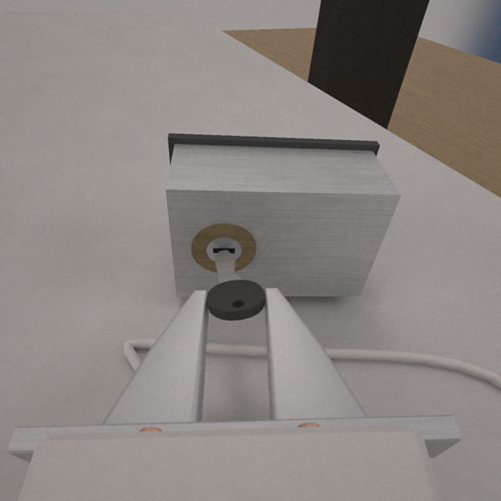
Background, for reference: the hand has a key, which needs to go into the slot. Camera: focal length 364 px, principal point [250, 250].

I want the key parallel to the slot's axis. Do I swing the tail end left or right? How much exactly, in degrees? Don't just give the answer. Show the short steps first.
Tip at [224, 253]
30 mm back along its center line: [233, 290]
If it were straight, that would be at [224, 310]
The difference has a component of 9.0 px right
At about 2.86 px/mm, that's 9.0 / 2.86 = 3.1 mm
Its tail end leans asin(3.1 / 30) = 6° that way, so its tip points left
=> 6 deg left
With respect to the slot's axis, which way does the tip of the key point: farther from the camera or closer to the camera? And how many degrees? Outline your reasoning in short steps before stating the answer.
If it were straight, the key would be seen about 43° from end-on
It's seen about 26° from end-on
Its tail end leans 43 - 26 = 17° closer to the camera, so its tip points farther from the camera
=> 17 deg farther
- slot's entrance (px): [224, 250]
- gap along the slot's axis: 1.6 mm
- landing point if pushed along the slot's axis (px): [224, 250]
